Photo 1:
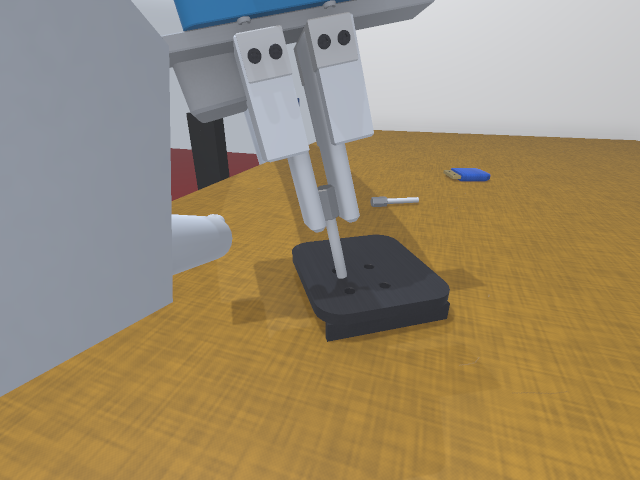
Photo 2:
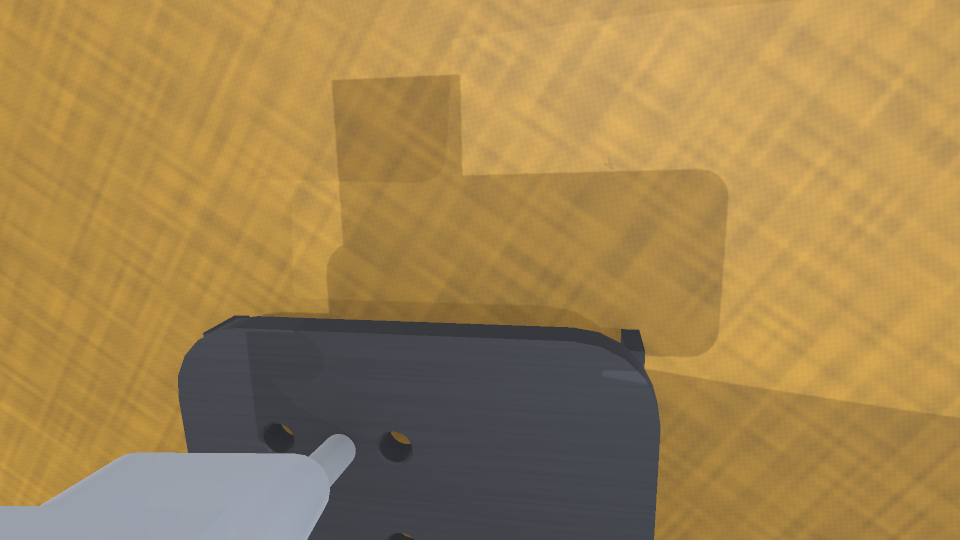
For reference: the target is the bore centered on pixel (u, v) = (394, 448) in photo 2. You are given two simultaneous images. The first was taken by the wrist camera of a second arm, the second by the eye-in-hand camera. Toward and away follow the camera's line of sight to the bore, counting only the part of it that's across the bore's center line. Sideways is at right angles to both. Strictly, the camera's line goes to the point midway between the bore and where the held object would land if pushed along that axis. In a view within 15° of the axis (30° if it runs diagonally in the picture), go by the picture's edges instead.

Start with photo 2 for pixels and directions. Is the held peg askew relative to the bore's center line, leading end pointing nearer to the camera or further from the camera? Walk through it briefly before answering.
If it were straight, the held peg would be seen about 40° from end-on
It's seen about 28° from end-on
Its back end leans 40 - 28 = 12° nearer to the camera, so its leading end points further from the camera
Answer: Further
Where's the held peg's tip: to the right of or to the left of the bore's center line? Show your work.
Leading end at (339, 450), bore at (394, 448)
Gap along the axis ≈ 1.8 mm
Pushed straight in, it lands at (343, 444)
Its miss has a component of 44.4 px to the left
Scale that way ≈ 6.12 px/mm
Offset = 44.4 / 6.12 = 7.3 mm
Answer: Left
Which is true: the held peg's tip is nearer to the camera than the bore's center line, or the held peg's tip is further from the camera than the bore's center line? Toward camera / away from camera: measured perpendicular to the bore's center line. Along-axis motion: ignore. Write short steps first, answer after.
Photo 2: leading end at (339, 450), bore at (394, 448)
Photo 1: leading end at (342, 275), bore at (337, 270)
Let g be the gap along the axis, d the offset away from photo 2's camera, and s the offset to the right in photo 2
s ≈ -7.3 mm
In photo 2 it looks 4.5 mm out along the axis: 0.6 g + 0.8 d + 0.05 s = 4.5
In photo 1 it looks -2.6 mm out along the axis: 0.87 g - 0.13 d + 0.48 s = -2.6
Solving: g = 1.8 mm, d = 4.8 mm
Answer: Further
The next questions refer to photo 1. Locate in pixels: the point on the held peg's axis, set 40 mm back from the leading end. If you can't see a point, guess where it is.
(327, 204)
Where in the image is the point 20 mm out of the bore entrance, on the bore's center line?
(337, 237)
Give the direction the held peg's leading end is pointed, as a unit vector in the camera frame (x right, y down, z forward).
[0.21, 0.90, 0.39]
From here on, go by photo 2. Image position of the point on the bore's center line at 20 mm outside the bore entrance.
(345, 533)
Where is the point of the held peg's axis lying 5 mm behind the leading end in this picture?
(328, 462)
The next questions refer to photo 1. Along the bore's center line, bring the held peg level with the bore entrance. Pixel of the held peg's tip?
(342, 278)
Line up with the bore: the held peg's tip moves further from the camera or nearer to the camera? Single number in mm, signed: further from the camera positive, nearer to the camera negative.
8.2
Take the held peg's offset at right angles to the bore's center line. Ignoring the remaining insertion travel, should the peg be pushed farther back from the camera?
Yes.
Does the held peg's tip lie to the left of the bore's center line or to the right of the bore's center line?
Right
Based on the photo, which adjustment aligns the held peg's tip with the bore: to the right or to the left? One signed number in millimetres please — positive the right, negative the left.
-2.9
